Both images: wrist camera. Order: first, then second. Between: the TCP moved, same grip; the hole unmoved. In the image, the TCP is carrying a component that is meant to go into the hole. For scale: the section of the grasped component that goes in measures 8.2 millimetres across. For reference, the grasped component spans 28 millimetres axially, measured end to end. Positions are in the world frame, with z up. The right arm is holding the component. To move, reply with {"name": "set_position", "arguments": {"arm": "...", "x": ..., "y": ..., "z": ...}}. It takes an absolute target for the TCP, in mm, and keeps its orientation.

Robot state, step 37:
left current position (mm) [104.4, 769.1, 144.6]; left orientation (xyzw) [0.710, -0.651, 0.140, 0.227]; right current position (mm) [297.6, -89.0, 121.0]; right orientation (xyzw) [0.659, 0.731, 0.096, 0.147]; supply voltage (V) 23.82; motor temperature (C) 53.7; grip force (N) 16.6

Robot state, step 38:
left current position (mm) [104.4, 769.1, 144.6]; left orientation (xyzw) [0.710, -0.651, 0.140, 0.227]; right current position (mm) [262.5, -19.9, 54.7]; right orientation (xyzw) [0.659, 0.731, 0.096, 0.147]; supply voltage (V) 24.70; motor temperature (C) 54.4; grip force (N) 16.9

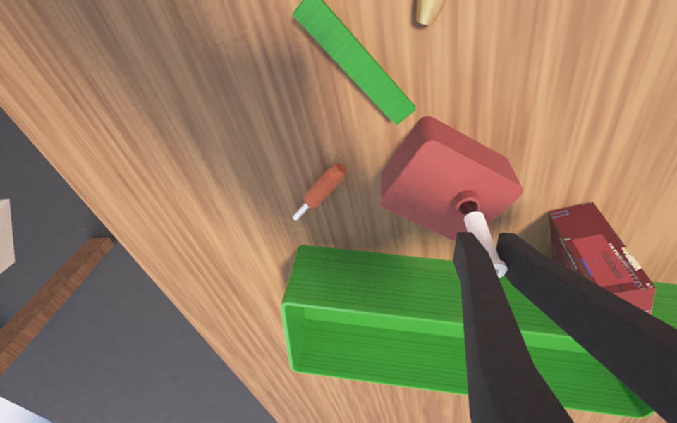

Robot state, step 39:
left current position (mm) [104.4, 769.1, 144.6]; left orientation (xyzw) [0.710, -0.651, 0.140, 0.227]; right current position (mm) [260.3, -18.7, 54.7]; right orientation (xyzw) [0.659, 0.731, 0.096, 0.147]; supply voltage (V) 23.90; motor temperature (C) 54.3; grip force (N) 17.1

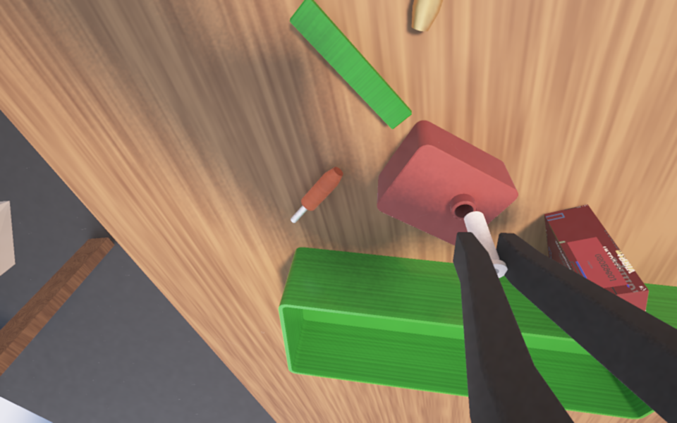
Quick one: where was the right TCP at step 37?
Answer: [297.6, -89.0, 121.0]
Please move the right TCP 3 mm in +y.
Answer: {"name": "set_position", "arguments": {"arm": "right", "x": 260.3, "y": -15.7, "z": 54.7}}
